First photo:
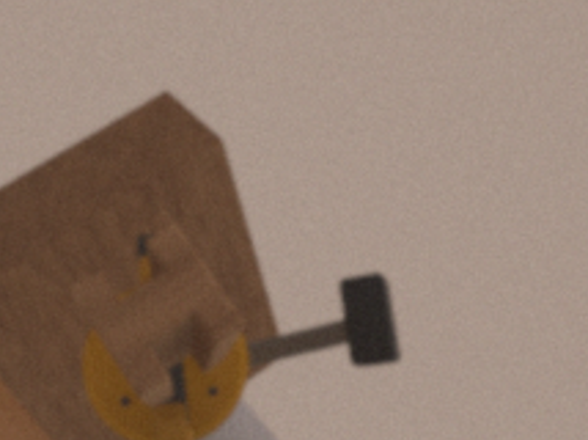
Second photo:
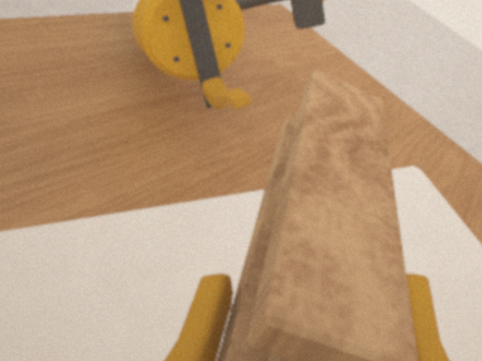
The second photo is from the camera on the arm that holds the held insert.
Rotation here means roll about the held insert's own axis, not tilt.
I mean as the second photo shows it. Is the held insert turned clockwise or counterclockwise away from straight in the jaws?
clockwise
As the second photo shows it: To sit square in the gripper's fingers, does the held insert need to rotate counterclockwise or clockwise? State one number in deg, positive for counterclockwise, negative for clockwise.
28
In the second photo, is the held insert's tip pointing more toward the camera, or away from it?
away
